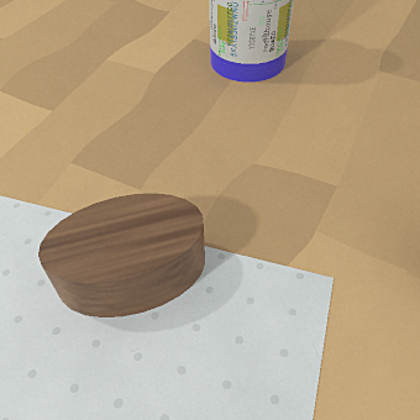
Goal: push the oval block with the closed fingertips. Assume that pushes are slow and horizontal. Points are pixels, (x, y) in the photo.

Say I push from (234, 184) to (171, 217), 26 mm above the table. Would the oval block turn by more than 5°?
No
